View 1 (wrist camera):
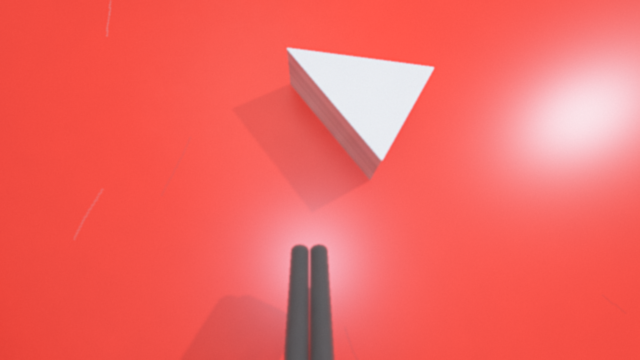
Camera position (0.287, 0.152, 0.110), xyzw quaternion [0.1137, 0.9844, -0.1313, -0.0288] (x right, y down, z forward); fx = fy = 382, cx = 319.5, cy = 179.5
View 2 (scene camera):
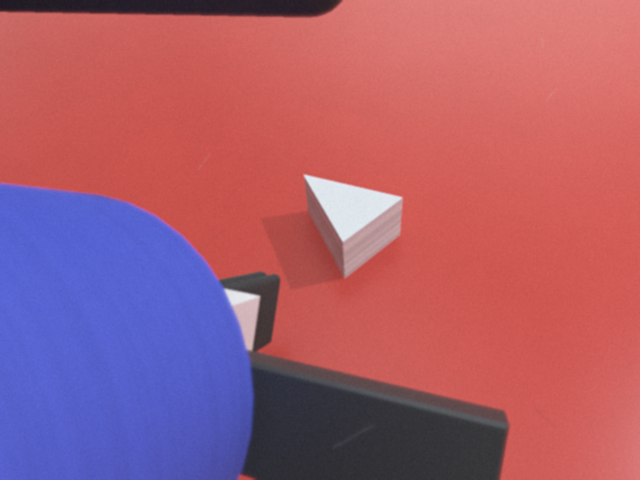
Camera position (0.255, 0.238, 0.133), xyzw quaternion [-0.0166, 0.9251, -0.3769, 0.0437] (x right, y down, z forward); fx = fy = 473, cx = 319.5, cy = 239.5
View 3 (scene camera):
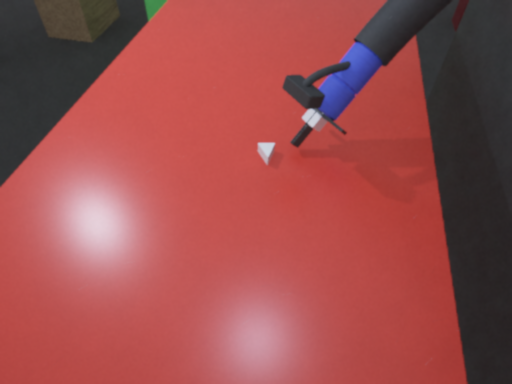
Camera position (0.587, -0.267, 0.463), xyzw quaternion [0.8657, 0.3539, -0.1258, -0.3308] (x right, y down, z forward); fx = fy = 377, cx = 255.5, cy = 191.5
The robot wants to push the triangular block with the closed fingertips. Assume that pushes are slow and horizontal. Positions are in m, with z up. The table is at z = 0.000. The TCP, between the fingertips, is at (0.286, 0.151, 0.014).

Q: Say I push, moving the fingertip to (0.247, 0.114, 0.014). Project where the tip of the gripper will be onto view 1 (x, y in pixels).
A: (418, 110)

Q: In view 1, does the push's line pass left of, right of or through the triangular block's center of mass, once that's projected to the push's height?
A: Right of it

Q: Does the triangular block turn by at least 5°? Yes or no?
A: Yes

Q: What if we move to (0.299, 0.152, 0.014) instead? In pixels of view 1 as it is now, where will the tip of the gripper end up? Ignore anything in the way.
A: (260, 296)
